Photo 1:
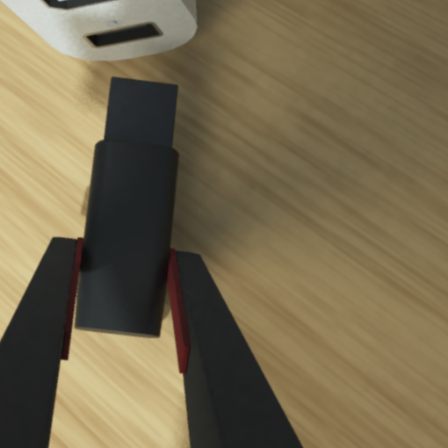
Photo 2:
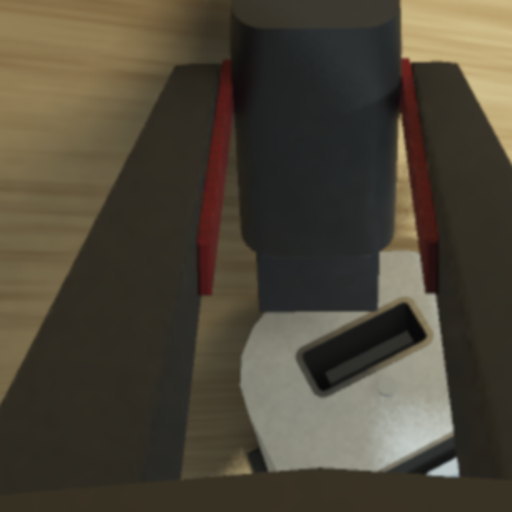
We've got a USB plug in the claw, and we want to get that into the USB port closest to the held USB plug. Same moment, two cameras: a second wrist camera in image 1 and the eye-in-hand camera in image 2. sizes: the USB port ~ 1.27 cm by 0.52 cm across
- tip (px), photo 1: (143, 84)
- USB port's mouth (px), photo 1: (122, 35)
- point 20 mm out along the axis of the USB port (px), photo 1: (125, 139)
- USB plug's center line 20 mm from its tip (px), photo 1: (132, 192)
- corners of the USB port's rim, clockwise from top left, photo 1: (85, 35), (151, 22), (160, 34), (96, 47)
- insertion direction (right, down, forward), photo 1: [-0.03, -0.95, 0.32]
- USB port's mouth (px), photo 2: (364, 346)
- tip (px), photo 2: (318, 294)
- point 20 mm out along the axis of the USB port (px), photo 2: (340, 243)
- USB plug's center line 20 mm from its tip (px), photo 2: (317, 170)
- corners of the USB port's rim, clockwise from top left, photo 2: (299, 354), (406, 300), (429, 338), (320, 394)
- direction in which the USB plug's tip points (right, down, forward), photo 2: [0.01, 0.74, 0.67]
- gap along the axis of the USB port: 9.1 mm
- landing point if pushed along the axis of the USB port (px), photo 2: (329, 338)
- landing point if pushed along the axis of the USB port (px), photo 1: (142, 38)

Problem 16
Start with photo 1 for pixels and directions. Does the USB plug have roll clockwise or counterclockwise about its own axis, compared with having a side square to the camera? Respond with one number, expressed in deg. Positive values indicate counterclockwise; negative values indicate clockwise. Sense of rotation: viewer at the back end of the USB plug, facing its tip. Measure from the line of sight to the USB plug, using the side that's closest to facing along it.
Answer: -3

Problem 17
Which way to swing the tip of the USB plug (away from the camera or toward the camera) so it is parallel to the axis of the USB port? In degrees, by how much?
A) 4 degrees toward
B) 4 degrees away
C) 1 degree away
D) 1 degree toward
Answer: B

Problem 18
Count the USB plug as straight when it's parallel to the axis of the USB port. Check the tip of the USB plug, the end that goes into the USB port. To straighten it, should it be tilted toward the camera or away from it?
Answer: Away from it

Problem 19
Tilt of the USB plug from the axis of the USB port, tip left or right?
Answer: right

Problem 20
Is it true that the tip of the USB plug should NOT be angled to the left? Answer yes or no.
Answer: no

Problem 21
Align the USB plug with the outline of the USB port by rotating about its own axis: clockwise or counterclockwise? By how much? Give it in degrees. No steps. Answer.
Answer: 25 degrees counterclockwise

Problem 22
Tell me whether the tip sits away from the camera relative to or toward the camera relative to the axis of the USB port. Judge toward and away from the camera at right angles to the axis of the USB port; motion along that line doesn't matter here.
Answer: away

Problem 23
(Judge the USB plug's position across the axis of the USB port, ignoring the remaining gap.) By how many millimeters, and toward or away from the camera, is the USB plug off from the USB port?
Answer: 1.5 mm away from the camera.

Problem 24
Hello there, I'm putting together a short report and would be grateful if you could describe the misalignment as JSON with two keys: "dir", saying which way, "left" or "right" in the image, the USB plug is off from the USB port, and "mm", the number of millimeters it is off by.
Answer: {"dir": "right", "mm": 3.5}

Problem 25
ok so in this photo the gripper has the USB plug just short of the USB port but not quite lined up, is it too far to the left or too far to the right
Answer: too far to the right

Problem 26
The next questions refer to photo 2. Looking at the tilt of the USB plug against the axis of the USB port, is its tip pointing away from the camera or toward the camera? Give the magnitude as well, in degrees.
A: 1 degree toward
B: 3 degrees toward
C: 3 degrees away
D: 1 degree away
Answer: B

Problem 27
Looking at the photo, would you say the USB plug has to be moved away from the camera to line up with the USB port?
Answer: No
